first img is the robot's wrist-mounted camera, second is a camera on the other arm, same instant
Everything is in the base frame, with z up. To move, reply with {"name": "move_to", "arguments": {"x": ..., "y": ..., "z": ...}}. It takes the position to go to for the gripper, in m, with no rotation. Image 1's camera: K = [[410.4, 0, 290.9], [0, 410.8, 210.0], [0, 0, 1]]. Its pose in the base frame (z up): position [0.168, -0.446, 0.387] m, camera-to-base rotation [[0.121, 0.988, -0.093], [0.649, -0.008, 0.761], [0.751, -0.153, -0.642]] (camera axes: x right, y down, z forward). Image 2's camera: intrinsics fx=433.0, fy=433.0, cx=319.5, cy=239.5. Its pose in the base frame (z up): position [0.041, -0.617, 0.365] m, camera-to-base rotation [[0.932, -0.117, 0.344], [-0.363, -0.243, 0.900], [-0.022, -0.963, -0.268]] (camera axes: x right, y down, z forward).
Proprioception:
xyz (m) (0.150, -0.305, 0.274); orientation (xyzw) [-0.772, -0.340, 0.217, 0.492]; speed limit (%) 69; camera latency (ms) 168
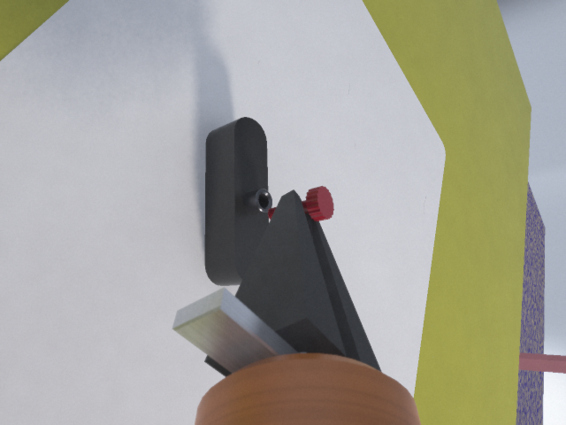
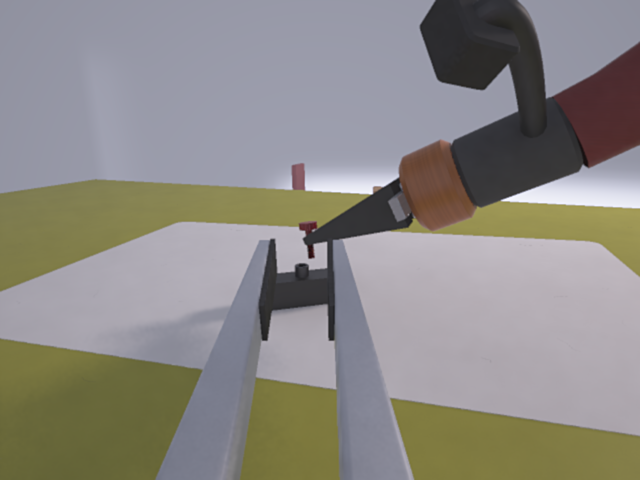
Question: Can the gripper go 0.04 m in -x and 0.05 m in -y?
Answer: {"name": "move_to", "arguments": {"x": 0.110, "y": -0.355, "z": 0.274}}
